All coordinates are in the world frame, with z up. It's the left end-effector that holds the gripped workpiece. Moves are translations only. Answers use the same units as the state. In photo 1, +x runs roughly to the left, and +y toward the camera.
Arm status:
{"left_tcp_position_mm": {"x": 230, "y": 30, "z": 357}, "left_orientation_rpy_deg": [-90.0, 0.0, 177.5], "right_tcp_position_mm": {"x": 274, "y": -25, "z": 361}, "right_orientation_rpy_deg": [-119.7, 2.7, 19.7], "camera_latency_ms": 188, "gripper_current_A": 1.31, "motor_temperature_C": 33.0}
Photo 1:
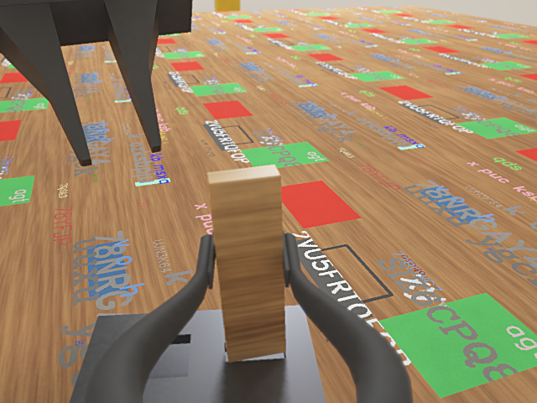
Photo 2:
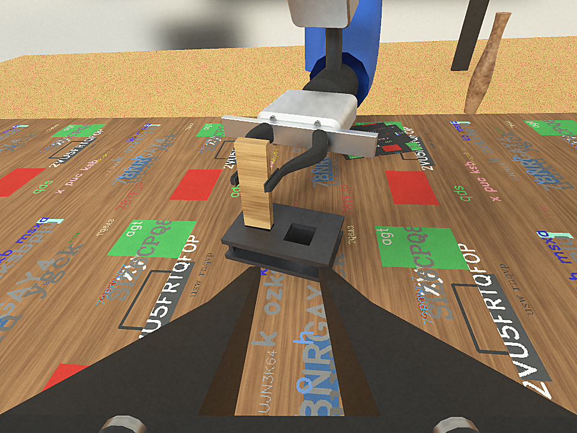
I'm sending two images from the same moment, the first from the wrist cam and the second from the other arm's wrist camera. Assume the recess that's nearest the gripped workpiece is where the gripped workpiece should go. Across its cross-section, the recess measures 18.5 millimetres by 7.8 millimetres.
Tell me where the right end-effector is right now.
{"x": 274, "y": -25, "z": 361}
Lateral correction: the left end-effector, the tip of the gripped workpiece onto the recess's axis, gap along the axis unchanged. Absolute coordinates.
{"x": 230, "y": 30, "z": 357}
